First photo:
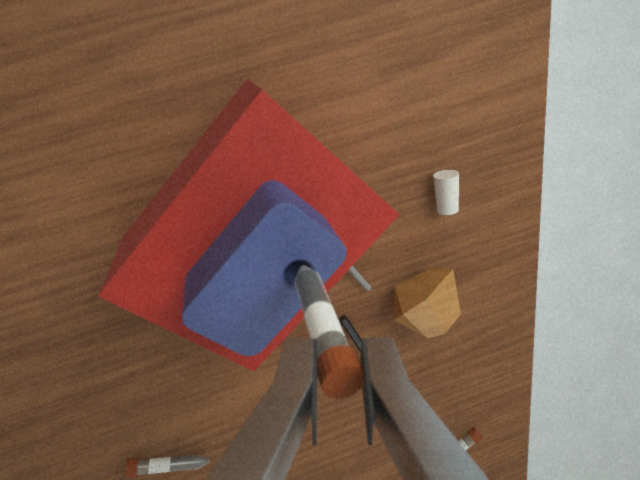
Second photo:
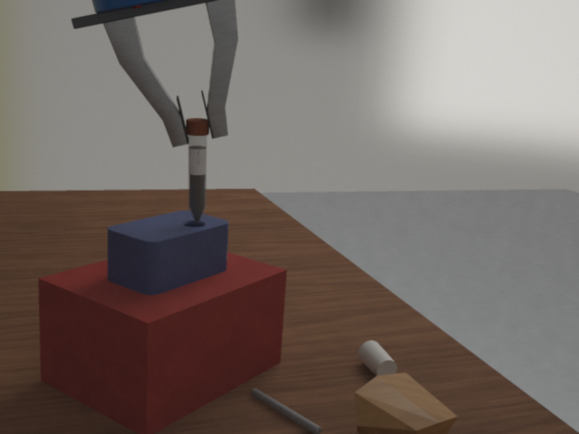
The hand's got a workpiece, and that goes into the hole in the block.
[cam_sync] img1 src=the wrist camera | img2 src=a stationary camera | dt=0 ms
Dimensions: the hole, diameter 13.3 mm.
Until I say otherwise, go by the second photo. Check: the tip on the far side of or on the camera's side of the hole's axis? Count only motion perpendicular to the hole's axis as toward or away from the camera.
far side
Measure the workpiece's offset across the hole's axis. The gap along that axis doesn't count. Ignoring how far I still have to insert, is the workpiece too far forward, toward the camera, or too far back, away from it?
It's too far back.
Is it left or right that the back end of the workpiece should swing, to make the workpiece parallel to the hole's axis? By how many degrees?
right, 2°
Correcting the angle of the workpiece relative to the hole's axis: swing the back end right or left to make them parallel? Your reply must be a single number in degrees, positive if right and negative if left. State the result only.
2
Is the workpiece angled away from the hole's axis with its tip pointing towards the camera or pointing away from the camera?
away
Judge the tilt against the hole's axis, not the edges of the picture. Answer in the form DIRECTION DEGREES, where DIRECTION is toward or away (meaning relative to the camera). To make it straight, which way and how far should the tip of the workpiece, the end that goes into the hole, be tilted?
toward 3
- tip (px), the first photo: [303, 268]
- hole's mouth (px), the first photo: [298, 274]
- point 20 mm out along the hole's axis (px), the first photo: [308, 298]
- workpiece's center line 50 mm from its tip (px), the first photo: [330, 343]
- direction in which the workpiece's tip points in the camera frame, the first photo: [-0.22, -0.46, 0.86]
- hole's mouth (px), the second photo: [193, 223]
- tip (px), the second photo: [197, 222]
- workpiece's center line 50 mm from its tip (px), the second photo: [197, 147]
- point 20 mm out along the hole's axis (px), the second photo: [194, 193]
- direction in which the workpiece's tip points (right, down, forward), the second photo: [-0.04, 0.95, 0.30]
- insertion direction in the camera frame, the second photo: [-0.07, 0.97, 0.25]
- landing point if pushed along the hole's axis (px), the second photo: [197, 222]
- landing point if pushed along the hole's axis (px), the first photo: [302, 267]
